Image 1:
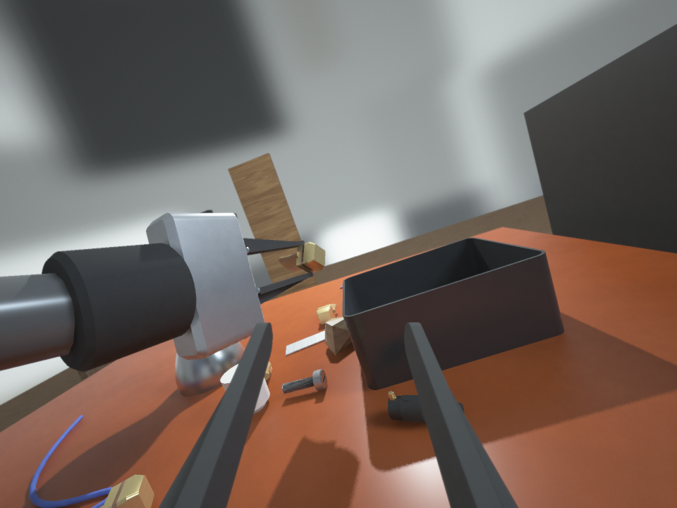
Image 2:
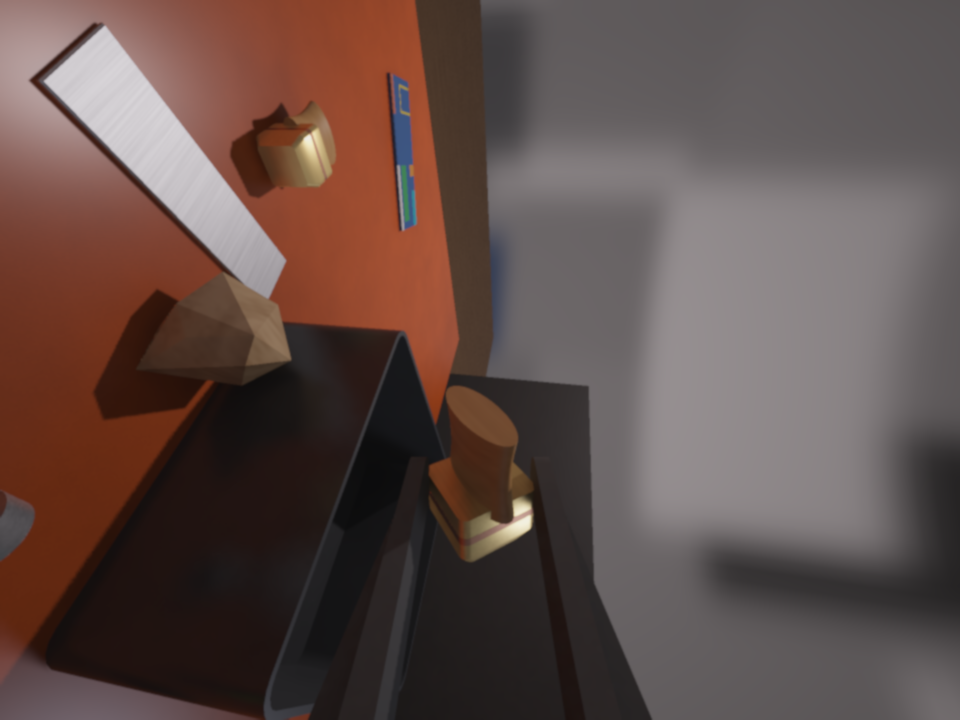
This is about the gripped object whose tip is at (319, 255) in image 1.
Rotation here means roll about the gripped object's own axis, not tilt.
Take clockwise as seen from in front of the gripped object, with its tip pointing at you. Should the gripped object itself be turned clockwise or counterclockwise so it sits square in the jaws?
Counterclockwise
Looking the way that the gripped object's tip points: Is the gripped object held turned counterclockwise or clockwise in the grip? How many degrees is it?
30° counterclockwise
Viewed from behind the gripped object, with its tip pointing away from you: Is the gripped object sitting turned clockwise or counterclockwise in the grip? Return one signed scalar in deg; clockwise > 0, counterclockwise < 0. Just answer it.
-30
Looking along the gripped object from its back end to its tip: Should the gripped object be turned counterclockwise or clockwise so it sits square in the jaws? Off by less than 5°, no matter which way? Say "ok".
Clockwise
